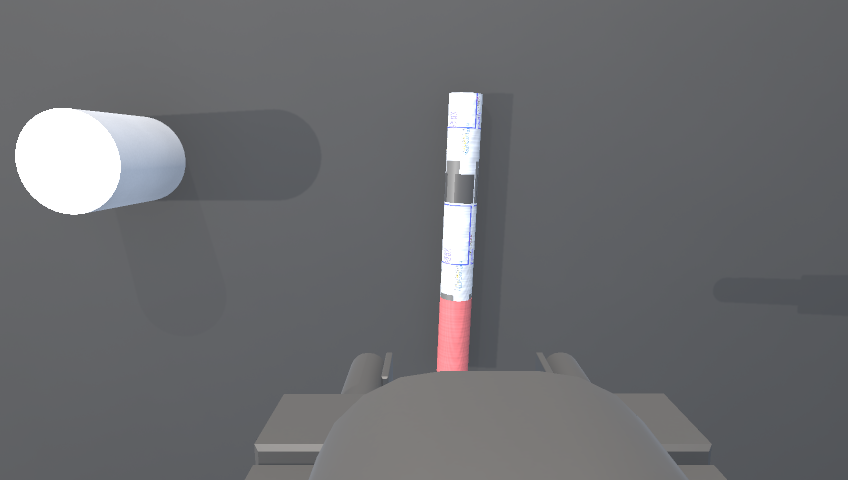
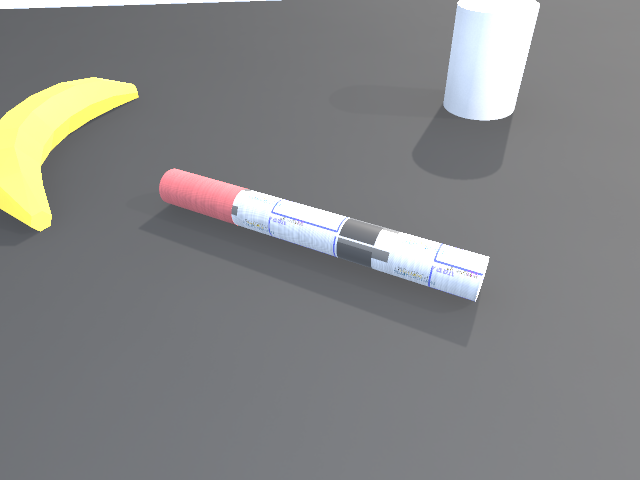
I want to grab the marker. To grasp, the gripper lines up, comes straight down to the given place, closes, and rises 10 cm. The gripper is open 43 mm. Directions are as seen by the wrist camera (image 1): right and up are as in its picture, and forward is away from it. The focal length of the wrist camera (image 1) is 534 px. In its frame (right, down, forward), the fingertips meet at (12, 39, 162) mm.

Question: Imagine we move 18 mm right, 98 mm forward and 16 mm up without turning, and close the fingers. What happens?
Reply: The fingers miss it, and close on air.

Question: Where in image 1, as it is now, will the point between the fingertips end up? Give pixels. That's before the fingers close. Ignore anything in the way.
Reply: (486, 289)

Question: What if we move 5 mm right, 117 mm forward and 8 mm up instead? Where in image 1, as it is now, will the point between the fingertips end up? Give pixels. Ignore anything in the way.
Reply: (456, 299)

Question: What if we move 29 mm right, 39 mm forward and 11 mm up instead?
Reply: (534, 315)

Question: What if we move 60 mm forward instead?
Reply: (453, 334)

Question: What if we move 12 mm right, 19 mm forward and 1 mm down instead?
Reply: (494, 358)

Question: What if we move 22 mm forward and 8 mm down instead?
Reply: (459, 377)

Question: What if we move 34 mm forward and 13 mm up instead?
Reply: (457, 310)

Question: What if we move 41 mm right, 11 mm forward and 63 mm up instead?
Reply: (588, 167)

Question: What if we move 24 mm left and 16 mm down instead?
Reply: (386, 422)
